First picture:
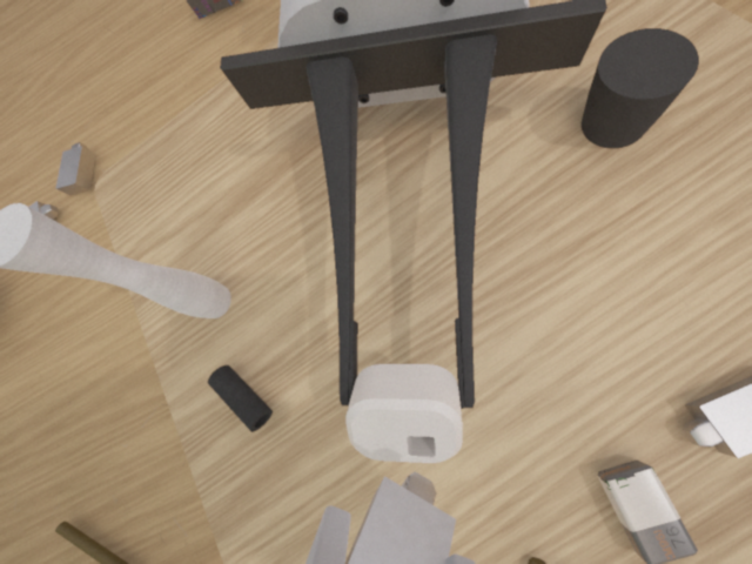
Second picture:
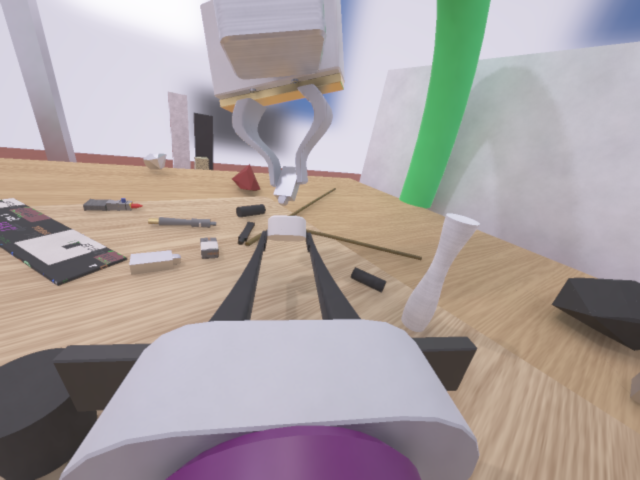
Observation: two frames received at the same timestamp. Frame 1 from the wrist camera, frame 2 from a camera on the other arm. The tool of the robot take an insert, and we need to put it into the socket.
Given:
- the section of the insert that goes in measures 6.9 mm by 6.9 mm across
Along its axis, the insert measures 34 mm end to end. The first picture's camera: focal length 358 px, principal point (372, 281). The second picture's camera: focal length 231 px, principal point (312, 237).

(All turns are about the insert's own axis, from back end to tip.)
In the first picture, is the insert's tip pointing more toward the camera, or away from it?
away
